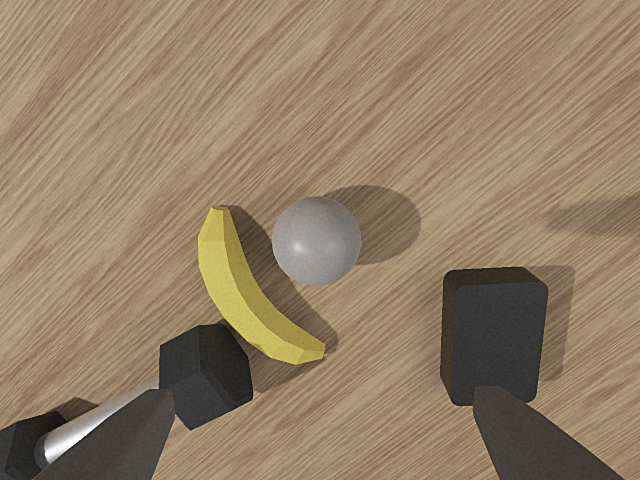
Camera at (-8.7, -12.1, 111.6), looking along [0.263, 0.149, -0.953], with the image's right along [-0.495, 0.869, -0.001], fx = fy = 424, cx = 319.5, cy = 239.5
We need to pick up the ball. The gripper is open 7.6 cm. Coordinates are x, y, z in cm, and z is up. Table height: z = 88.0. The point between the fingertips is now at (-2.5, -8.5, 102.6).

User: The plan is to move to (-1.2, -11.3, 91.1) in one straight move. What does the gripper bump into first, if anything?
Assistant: The ball

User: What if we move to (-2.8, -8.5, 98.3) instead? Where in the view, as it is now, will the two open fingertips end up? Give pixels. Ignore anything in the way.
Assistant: (217, 315) and (436, 312)

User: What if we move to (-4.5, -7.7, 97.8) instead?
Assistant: (264, 280) and (480, 277)
